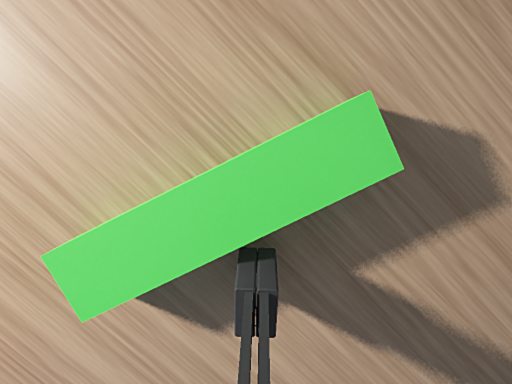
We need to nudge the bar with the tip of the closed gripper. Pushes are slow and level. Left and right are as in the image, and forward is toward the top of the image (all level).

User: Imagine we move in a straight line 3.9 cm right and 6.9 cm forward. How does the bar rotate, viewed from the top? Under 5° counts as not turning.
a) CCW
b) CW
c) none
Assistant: a

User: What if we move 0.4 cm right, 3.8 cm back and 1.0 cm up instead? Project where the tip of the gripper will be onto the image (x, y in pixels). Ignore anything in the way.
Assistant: (266, 352)

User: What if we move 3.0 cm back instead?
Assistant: (257, 325)

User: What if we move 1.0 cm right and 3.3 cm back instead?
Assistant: (277, 330)

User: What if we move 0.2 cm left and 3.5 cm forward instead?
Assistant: (252, 200)
